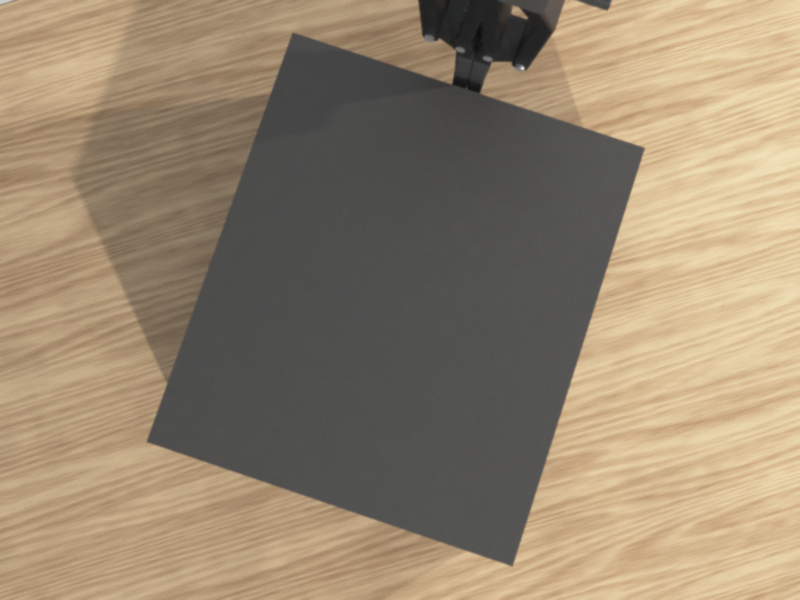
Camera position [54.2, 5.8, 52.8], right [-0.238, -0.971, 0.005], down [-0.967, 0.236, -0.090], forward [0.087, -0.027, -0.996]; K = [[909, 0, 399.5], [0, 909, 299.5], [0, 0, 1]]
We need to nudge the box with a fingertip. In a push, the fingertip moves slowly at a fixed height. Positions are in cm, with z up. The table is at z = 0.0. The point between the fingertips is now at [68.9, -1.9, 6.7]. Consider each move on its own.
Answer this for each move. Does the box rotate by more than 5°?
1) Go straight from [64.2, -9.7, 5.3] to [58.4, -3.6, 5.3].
Yes.
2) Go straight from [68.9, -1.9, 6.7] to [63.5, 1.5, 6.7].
No.
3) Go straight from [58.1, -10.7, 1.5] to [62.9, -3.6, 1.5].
Yes.
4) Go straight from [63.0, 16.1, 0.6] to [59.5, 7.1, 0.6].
No.
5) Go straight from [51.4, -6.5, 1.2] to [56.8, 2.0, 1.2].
No.
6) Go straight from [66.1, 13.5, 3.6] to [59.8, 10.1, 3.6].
Yes.
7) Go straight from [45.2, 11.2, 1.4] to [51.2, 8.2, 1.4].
No.
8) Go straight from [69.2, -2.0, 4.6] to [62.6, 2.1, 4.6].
No.
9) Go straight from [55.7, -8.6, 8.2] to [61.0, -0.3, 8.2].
Yes.
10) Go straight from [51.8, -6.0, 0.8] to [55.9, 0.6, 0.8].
No.
